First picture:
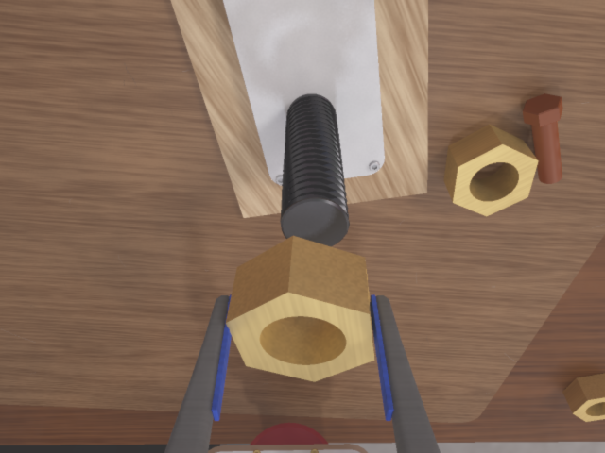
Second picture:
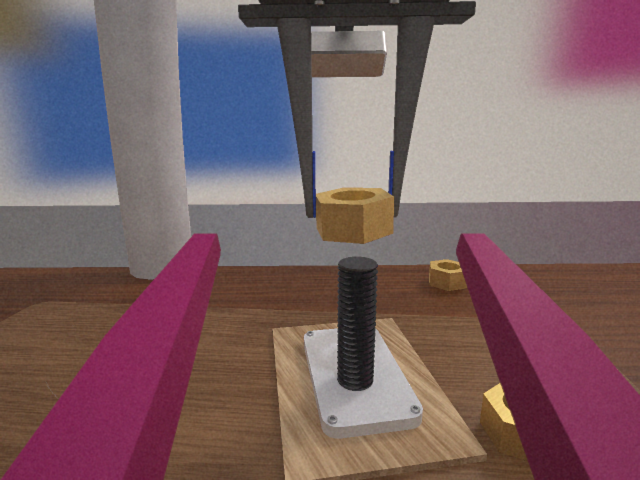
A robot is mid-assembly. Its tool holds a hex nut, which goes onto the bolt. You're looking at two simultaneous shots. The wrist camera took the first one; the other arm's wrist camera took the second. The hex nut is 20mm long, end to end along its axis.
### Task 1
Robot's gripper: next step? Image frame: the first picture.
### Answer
Tilt the hex nut's tail end 3° right and 2° toward the camera, pivoting on its leading end. Shift the hex nut 3.3 mm right and 6.2 mm toward the camera. Then guide it straight on.

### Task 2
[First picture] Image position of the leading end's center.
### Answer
(305, 285)

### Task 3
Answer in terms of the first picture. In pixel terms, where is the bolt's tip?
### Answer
(314, 226)

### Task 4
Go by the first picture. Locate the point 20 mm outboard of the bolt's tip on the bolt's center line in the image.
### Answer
(316, 269)

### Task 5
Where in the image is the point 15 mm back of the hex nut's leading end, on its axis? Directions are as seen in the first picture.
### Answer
(303, 326)

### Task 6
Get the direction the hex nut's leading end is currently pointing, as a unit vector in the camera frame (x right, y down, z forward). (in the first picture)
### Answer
[0.05, -0.68, 0.73]

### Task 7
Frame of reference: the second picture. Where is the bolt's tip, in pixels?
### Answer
(357, 262)

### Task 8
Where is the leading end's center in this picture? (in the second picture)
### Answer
(353, 231)

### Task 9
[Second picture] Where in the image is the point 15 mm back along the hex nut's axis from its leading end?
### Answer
(353, 204)

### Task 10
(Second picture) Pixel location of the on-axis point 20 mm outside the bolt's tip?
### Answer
(358, 229)

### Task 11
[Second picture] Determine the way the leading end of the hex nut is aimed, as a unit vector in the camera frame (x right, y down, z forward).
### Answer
[0.06, 0.94, 0.33]

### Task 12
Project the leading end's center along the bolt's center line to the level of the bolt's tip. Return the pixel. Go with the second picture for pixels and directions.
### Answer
(353, 266)

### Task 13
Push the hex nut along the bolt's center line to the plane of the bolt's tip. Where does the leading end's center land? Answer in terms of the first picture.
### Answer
(305, 240)
